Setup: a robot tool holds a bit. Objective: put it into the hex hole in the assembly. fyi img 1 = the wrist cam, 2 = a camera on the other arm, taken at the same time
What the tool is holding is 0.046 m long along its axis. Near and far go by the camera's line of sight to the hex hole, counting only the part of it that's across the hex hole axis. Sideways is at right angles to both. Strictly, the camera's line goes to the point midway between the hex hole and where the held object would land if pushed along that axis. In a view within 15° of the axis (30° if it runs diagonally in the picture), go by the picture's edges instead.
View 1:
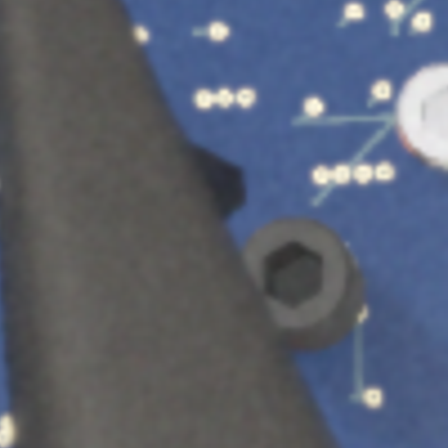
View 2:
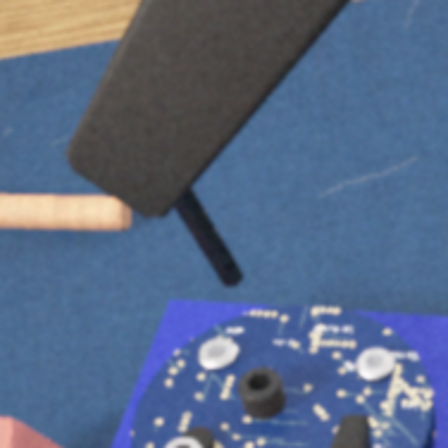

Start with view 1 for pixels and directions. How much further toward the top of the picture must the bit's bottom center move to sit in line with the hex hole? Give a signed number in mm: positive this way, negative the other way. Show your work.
Bottom at (219, 192), hex hole at (292, 274)
Gap along the axis ≈ 25.3 mm
Pushed straight in, it lands at (293, 286)
Its miss has a component of 11.9 px toward the bottom of the picture
Scale that way ≈ 16.23 px/mm
Offset = 11.9 / 16.23 = 0.7 mm
Answer: 0.7
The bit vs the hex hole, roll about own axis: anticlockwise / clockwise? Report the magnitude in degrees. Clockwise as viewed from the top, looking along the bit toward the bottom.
Anticlockwise, 2 degrees
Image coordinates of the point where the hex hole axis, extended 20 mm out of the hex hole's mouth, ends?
(235, 200)
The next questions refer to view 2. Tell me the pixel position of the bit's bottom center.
(232, 277)
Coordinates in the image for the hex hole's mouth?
(258, 382)
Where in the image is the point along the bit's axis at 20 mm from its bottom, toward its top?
(190, 210)
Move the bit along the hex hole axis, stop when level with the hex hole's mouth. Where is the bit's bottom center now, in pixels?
(263, 382)
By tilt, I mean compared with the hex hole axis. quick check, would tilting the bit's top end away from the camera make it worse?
no
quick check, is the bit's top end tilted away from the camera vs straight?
no
